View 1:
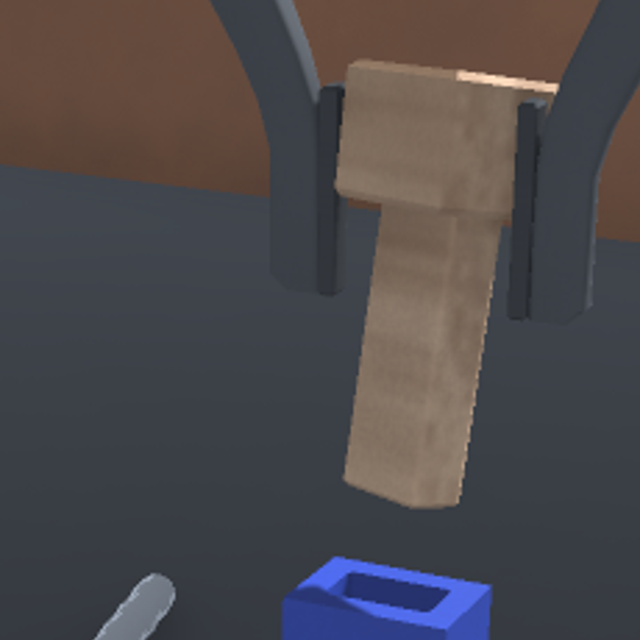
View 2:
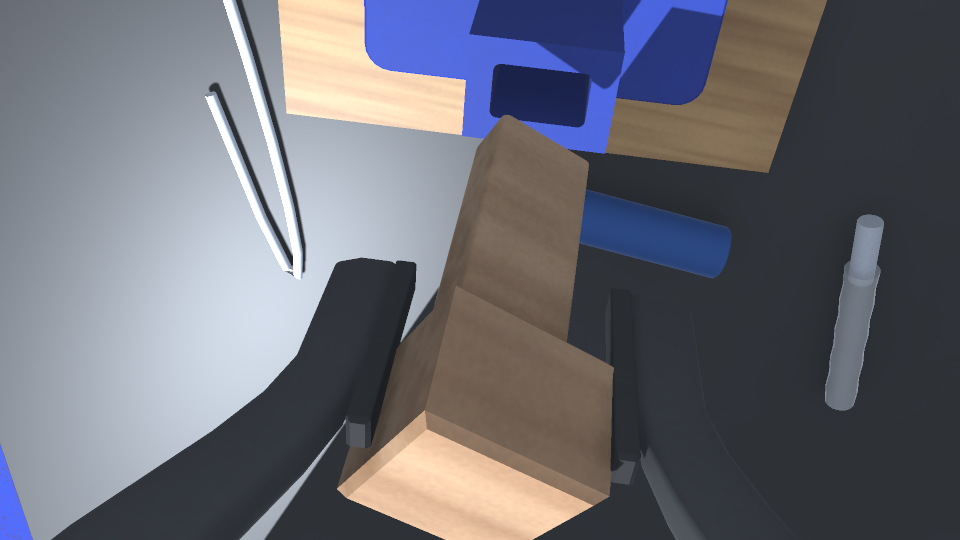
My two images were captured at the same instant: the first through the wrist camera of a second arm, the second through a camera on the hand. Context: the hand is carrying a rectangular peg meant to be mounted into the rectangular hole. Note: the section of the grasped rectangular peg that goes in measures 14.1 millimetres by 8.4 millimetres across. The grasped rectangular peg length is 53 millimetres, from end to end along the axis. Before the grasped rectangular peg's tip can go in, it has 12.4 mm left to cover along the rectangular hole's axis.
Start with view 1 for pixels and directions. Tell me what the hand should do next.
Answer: Tilt the rectangular peg's back end 6 deg left and 7 deg to the near side, pivoting on its leading end. Turn it 27 deg counterclockwise, as seen from its back end. Shift the rectangular peg 1 mm left and 3 mm to the near side. Then slide it straight in.

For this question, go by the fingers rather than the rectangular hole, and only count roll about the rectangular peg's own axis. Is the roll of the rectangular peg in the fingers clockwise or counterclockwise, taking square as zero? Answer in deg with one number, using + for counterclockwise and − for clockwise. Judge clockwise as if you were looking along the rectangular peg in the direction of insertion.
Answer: -27
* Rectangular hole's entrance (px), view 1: (388, 591)
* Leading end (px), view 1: (400, 495)
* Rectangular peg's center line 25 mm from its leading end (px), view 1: (428, 301)
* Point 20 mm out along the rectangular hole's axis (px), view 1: (394, 444)
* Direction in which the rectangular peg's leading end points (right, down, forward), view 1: [-0.12, 0.96, 0.24]
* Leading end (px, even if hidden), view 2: (532, 155)
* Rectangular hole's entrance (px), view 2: (539, 96)
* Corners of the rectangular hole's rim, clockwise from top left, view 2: (493, 62), (593, 74), (583, 128), (488, 116)
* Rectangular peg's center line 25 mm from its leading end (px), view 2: (506, 287)
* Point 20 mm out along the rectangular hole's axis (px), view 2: (531, 166)
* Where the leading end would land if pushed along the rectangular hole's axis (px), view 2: (538, 112)
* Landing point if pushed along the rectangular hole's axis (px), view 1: (395, 584)

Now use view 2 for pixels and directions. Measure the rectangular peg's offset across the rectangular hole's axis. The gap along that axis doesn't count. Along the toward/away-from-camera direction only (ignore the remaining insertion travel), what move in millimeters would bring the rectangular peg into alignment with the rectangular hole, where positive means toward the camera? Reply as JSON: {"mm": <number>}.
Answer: {"mm": 3}
